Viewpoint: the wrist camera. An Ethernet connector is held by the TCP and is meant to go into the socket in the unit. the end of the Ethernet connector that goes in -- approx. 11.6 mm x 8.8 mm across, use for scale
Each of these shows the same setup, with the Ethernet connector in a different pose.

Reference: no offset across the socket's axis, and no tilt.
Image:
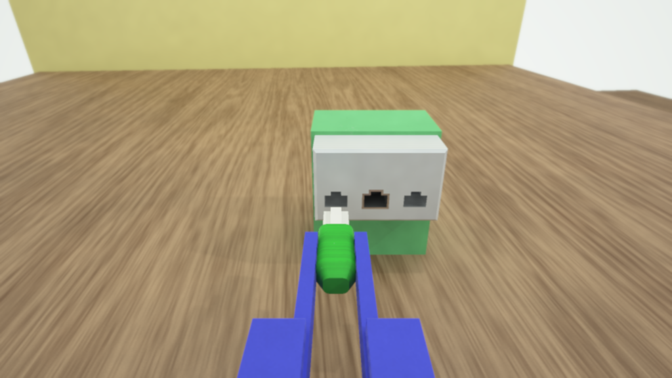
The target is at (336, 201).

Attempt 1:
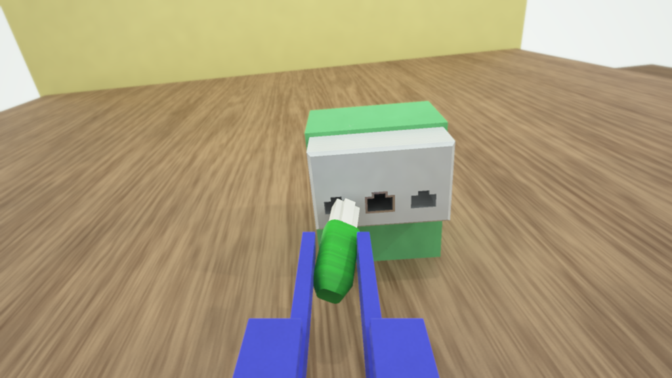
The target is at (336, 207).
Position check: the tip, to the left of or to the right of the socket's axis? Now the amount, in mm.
4.2 mm right
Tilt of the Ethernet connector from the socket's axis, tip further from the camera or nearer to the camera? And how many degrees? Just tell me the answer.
14° nearer
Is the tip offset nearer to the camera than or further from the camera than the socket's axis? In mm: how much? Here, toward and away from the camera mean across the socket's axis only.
0.6 mm nearer
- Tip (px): (345, 207)
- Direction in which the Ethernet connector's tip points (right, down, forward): [0.14, -0.65, 0.75]

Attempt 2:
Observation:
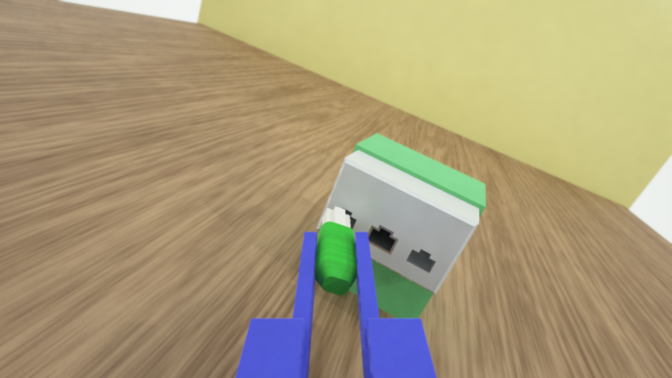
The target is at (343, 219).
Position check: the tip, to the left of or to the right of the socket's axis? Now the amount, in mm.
2.9 mm left
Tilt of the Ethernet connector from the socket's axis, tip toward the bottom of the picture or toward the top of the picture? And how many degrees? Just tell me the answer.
10° up
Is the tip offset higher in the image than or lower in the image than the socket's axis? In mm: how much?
2.1 mm higher
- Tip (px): (336, 216)
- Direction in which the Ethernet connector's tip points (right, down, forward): [0.00, -0.45, 0.89]

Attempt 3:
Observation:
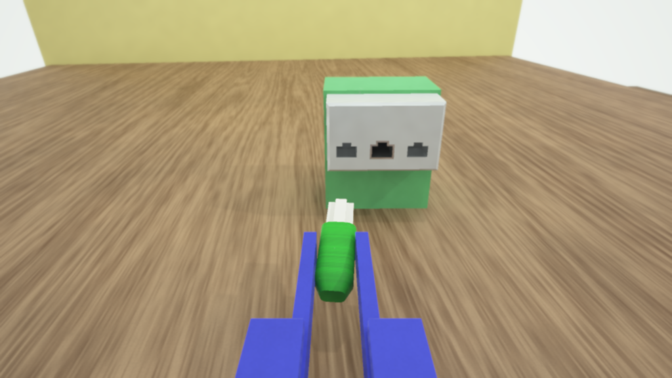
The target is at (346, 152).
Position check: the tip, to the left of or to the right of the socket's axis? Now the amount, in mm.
4.1 mm left
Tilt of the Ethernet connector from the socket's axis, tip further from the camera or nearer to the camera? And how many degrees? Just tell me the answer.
14° nearer
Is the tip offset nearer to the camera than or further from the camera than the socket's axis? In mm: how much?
8.9 mm further
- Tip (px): (341, 207)
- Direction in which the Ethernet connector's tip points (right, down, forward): [0.08, -0.65, 0.76]

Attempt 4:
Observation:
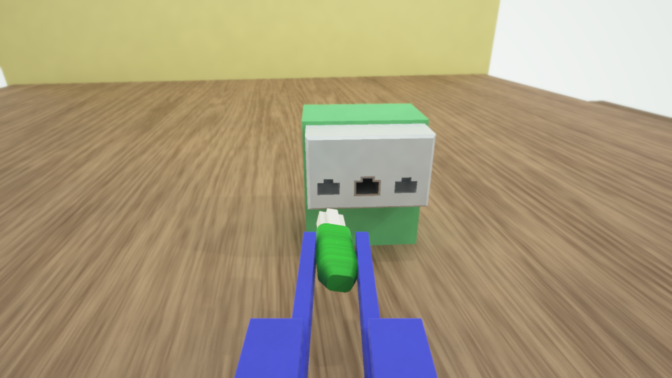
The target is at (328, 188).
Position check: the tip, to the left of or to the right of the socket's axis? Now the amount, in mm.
0.6 mm left
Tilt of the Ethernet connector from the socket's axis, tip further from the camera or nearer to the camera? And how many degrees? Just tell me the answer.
0°
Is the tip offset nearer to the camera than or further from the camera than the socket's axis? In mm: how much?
6.3 mm further
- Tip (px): (329, 218)
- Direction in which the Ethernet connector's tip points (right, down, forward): [-0.09, -0.41, 0.91]

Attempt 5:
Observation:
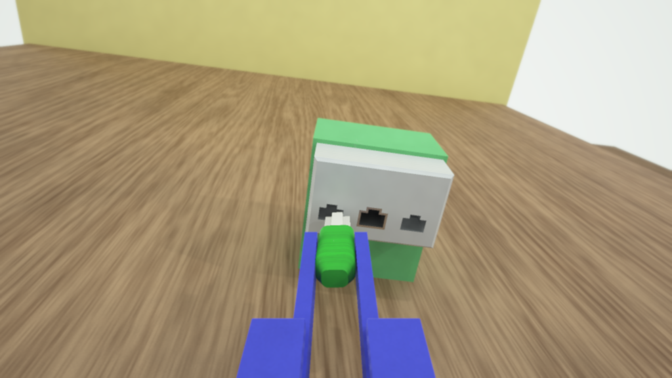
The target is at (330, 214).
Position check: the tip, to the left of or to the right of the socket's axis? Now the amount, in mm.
3.7 mm right
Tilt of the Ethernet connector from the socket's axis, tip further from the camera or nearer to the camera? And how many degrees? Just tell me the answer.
5° further
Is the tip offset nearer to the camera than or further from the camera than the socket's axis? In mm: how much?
2.7 mm further
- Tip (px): (338, 222)
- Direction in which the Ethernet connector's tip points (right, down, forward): [0.03, -0.33, 0.94]

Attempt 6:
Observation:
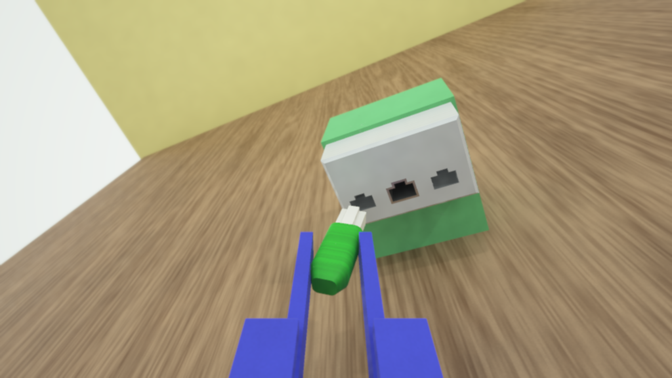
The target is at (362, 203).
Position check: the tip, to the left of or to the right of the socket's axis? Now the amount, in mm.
3.7 mm left
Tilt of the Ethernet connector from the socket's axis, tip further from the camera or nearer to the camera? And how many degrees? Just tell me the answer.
2° nearer
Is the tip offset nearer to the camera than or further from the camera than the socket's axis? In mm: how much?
1.0 mm further
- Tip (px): (354, 215)
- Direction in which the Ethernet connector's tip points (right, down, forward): [0.27, -0.48, 0.84]
